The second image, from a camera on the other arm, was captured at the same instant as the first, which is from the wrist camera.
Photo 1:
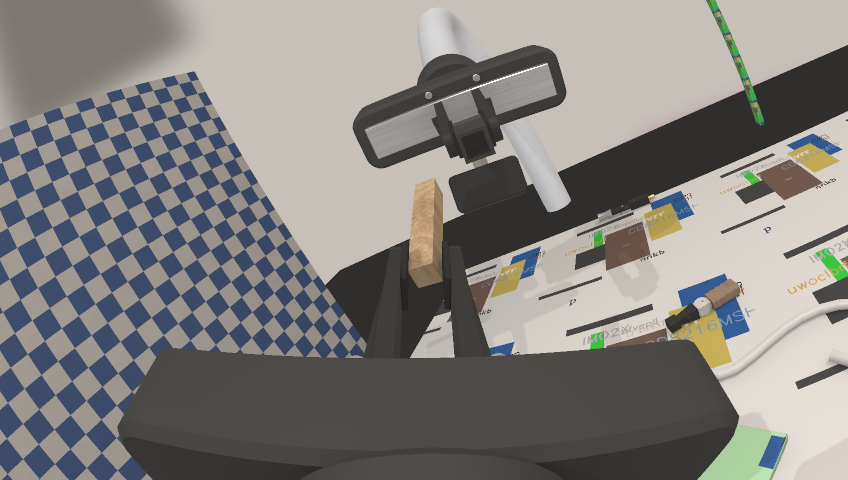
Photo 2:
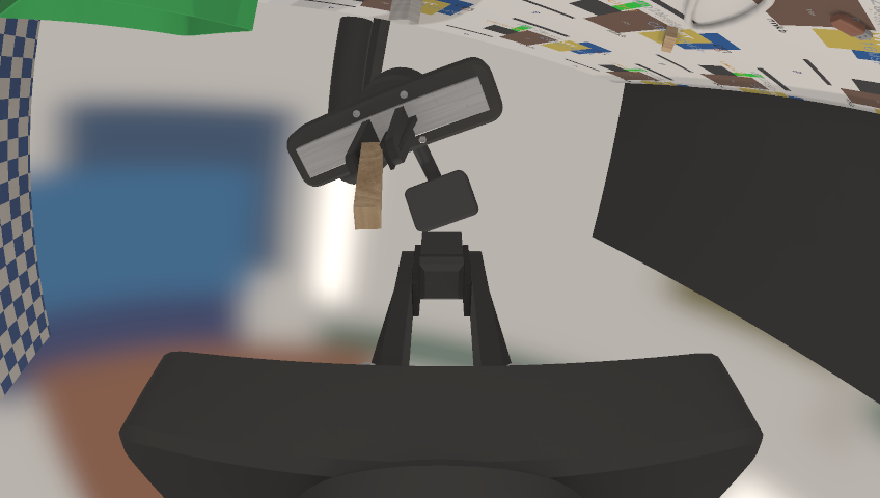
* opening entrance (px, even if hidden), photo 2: (441,248)
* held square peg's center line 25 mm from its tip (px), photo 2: (369,186)
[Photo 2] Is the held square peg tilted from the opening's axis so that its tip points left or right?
right
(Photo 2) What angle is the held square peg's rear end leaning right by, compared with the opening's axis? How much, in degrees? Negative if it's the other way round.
-7
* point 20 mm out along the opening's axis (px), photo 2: (441,226)
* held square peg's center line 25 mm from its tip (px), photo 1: (427,219)
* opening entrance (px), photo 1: (476,144)
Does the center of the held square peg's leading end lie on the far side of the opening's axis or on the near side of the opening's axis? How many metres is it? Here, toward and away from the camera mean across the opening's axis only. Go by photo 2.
0.0076 m to the near side
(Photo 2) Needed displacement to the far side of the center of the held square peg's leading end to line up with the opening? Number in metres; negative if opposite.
0.0076
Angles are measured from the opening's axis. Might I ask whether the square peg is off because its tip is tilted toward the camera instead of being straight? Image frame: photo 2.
No
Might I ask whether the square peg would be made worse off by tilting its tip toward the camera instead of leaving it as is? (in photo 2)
No
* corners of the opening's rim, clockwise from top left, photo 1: (460,138), (483,129), (491,151), (468,160)
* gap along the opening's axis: 0.0015 m
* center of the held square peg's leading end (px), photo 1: (429,189)
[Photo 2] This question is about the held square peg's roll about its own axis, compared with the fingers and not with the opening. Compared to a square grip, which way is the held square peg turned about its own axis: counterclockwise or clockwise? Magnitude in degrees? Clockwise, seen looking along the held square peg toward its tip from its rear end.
23° counterclockwise
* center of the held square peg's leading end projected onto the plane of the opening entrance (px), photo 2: (366,220)
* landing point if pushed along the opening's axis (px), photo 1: (428,188)
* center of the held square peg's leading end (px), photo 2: (367,218)
